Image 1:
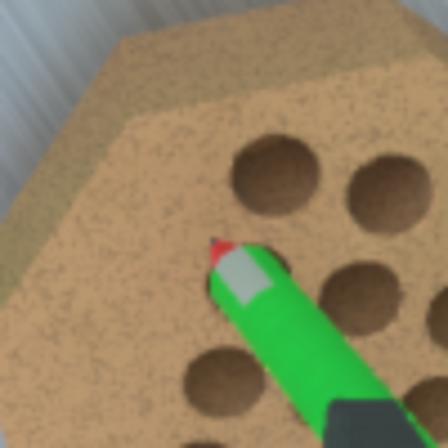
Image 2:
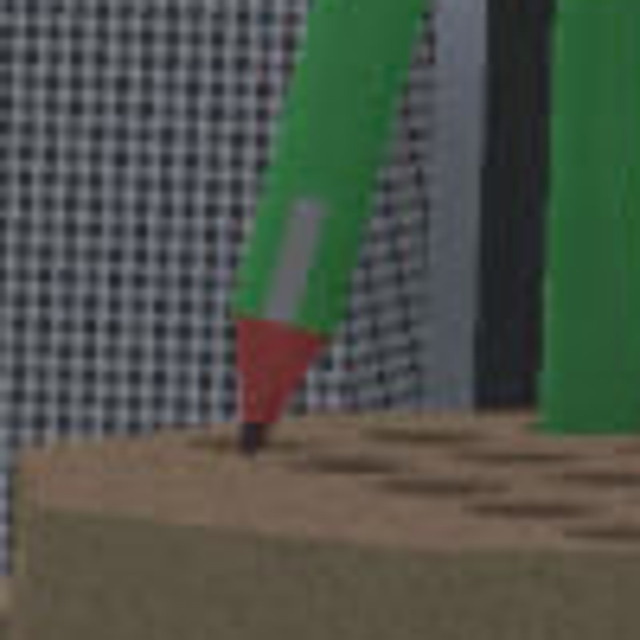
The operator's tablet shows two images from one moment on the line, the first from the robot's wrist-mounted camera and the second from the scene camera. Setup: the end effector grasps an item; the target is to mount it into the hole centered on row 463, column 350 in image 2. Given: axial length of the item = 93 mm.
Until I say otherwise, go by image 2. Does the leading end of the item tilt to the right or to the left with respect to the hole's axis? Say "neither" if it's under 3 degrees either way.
Left
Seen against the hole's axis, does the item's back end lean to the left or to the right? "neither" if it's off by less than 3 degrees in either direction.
Right
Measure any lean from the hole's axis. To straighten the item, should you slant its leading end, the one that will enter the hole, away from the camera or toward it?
away
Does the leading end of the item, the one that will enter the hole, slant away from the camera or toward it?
toward
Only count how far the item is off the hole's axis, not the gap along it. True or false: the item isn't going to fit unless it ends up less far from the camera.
True
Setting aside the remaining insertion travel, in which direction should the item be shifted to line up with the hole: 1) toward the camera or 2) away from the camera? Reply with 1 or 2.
1
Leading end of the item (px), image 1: [212, 240]
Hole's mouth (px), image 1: [249, 285]
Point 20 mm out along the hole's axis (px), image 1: [265, 346]
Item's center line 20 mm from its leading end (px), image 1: [260, 298]
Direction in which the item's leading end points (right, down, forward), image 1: [-0.26, -0.47, 0.85]
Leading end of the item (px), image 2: [247, 456]
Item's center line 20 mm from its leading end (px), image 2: [300, 262]
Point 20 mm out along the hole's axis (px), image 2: [357, 263]
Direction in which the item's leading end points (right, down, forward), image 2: [-0.22, 0.96, -0.20]
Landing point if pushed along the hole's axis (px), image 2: [247, 459]
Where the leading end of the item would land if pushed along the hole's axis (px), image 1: [212, 239]
